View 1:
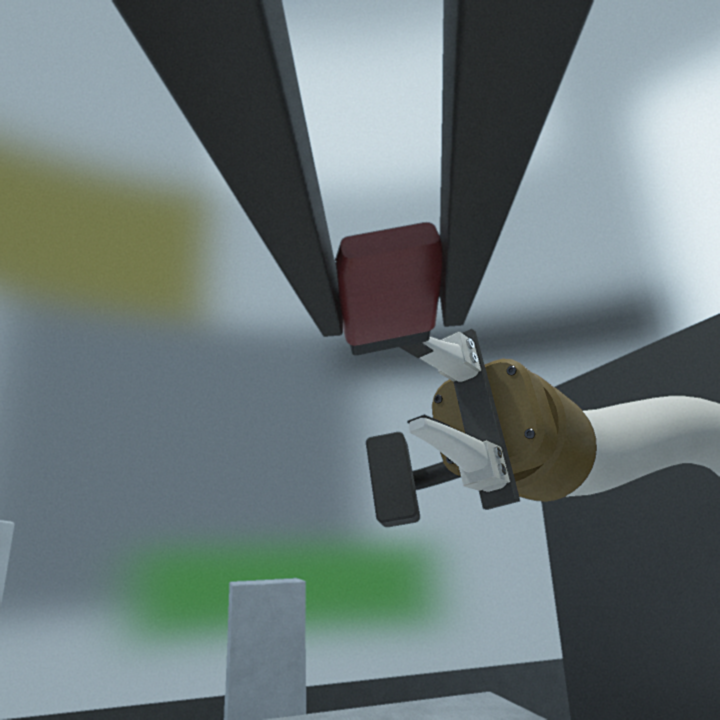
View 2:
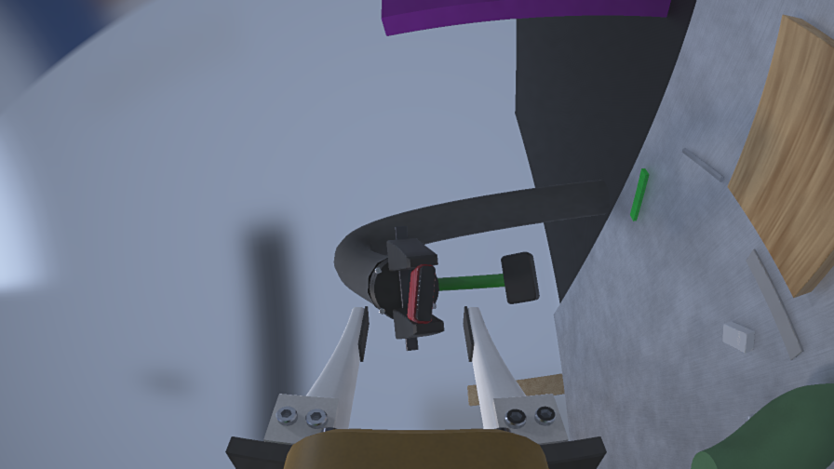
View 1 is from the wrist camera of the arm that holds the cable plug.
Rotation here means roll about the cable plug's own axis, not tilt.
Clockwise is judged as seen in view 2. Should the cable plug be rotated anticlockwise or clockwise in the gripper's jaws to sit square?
anticlockwise
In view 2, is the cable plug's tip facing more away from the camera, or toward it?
toward
